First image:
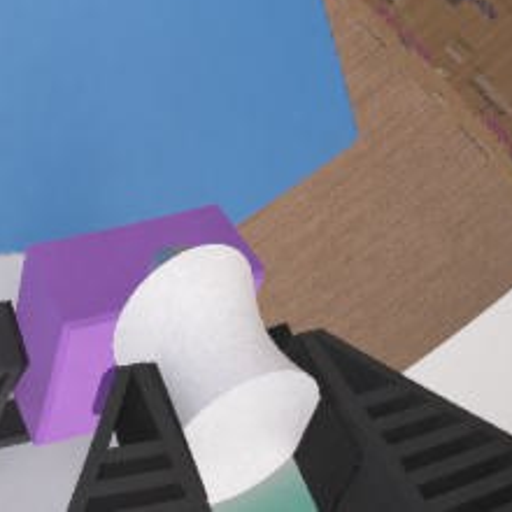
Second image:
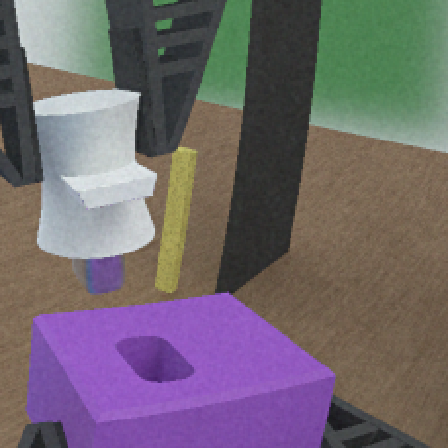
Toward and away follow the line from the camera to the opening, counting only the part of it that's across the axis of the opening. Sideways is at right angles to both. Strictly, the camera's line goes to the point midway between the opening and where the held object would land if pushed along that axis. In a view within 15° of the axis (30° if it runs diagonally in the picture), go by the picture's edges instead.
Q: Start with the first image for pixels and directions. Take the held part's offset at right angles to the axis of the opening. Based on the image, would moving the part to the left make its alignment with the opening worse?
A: No

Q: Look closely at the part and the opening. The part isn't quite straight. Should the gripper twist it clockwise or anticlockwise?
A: anticlockwise

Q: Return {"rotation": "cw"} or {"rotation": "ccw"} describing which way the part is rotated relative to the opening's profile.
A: {"rotation": "cw"}

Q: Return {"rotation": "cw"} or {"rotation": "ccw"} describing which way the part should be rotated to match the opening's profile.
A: {"rotation": "ccw"}

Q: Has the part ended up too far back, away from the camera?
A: No

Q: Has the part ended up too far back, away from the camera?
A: No

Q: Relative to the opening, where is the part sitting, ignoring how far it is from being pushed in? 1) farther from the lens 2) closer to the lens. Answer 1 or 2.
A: 2

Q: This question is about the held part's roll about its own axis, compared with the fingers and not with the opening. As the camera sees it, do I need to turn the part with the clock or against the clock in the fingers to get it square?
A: against

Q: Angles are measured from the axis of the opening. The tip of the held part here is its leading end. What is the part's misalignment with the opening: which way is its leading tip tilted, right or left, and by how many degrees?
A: Right, 6 degrees

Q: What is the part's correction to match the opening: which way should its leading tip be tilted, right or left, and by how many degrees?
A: Left, 6 degrees

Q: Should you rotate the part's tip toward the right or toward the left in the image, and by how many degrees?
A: Toward the left, 6°

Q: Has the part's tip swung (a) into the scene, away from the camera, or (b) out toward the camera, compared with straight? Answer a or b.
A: a

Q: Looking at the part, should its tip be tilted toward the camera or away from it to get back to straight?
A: toward

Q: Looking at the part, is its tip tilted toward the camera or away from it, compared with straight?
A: away
